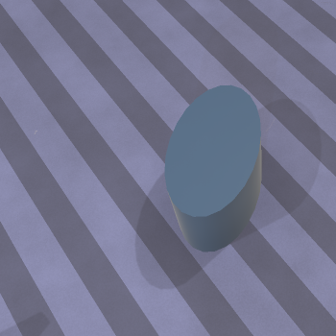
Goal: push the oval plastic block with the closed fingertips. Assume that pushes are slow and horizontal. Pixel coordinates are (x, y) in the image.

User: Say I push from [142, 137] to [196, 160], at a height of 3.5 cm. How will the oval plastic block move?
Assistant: It slides, and turns counterclockwise by about 20° (seen from above).
